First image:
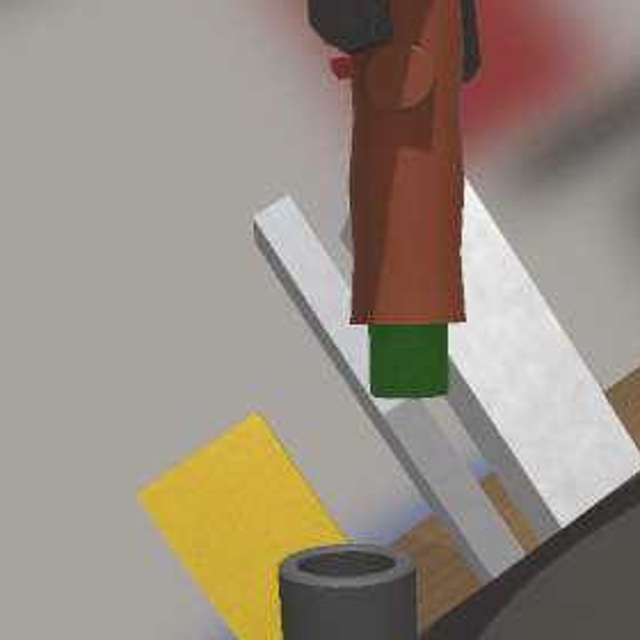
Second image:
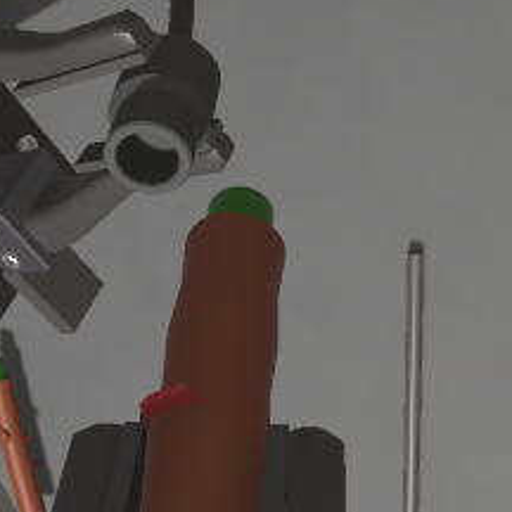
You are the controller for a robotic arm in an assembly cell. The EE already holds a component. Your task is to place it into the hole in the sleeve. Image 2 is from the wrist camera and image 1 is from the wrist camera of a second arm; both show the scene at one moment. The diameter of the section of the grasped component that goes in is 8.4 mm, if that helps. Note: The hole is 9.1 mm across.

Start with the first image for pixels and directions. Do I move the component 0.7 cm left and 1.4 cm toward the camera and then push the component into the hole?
Yes. It's already straight, so go ahead.
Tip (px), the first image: (409, 394)
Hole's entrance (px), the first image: (346, 561)
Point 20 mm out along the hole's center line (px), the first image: (340, 344)
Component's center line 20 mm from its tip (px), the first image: (406, 204)
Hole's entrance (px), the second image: (147, 160)
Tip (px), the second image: (241, 210)
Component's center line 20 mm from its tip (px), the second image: (224, 327)
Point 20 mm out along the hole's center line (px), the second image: (120, 257)
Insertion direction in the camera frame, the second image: [-0.04, -0.60, 0.80]
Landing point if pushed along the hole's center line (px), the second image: (250, 145)
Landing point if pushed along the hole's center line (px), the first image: (411, 523)
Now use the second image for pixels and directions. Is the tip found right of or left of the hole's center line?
Right
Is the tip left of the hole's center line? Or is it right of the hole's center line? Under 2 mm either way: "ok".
Right
